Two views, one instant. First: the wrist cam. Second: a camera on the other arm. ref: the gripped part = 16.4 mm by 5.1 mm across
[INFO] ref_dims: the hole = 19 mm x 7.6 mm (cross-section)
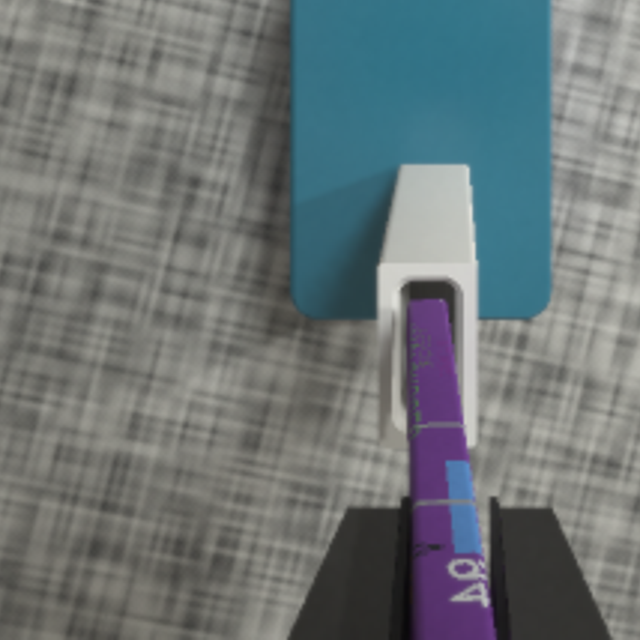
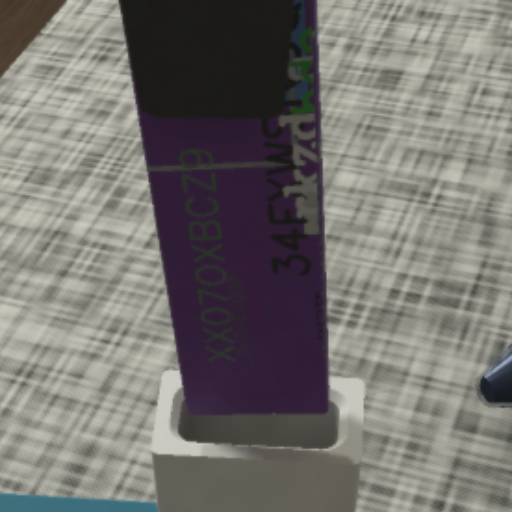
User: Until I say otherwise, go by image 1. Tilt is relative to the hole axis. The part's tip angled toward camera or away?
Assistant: away

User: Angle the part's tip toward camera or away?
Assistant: toward

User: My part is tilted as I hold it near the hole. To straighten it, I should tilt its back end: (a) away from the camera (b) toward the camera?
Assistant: a

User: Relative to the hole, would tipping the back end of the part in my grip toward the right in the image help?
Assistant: No

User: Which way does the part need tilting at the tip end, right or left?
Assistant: Right

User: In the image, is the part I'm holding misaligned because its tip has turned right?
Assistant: No
